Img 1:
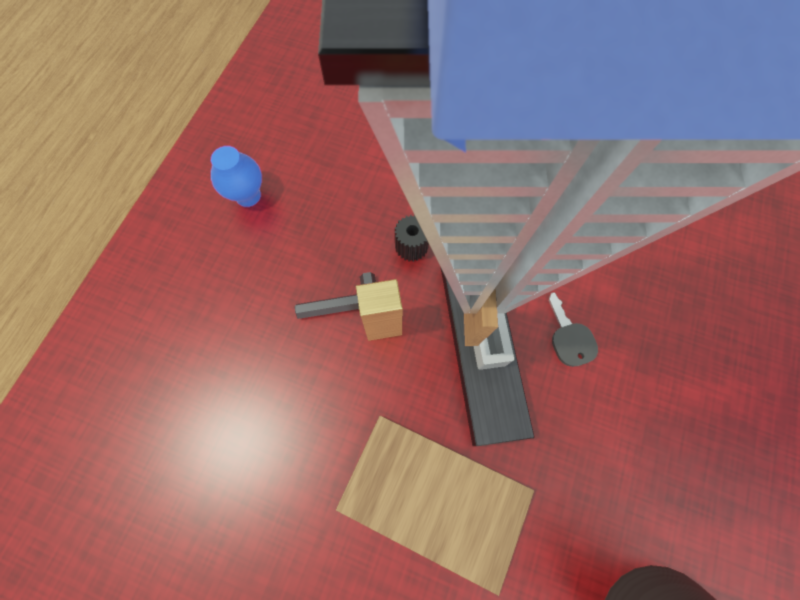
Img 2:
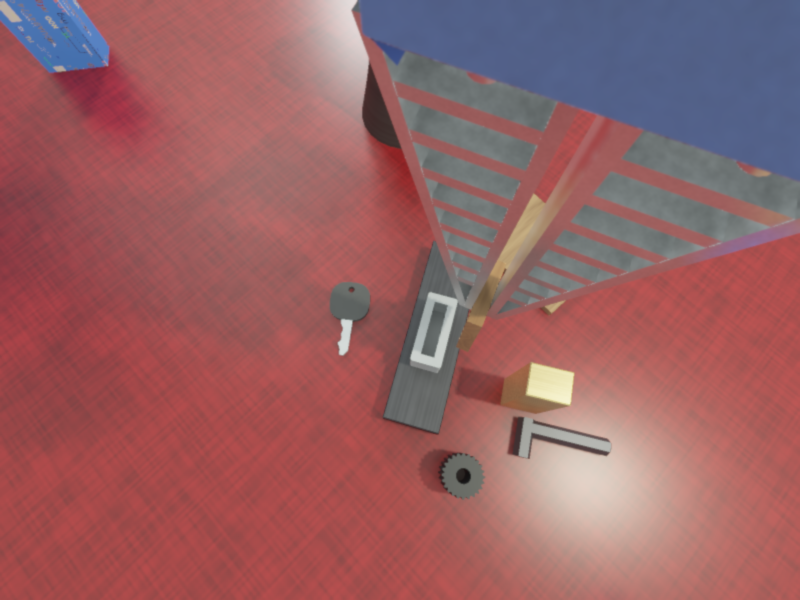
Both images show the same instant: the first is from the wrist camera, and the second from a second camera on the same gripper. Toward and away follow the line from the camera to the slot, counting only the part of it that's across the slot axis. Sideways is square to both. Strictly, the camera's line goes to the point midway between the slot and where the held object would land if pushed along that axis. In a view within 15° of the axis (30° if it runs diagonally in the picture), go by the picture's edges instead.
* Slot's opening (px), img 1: [491, 326]
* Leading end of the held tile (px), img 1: [470, 316]
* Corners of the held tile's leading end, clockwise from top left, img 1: [462, 287], [474, 287], [477, 346], [465, 346]
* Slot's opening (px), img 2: [434, 329]
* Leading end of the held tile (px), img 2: [472, 322]
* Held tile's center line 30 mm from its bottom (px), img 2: [483, 300]
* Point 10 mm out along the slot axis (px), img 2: [436, 324]
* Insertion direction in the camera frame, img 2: [0.00, 0.32, 0.95]
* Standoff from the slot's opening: 29 mm
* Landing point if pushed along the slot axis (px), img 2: [464, 336]
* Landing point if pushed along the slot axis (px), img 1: [462, 331]
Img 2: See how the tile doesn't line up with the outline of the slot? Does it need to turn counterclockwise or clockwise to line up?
counterclockwise
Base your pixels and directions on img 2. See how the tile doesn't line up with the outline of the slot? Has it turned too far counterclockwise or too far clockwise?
clockwise
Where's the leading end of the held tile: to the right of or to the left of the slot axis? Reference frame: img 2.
Right
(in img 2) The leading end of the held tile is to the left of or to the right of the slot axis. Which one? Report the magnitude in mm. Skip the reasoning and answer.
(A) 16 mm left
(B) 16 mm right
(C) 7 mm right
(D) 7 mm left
B
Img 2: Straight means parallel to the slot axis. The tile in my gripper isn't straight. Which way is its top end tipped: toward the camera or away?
Away from the camera.
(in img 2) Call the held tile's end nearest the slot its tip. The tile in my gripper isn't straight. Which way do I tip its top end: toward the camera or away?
Toward the camera.
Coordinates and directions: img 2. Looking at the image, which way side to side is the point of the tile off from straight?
Right
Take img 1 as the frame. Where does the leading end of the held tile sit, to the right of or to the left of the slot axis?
Left
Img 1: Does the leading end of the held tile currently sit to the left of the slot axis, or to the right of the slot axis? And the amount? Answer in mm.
Left, 16 mm
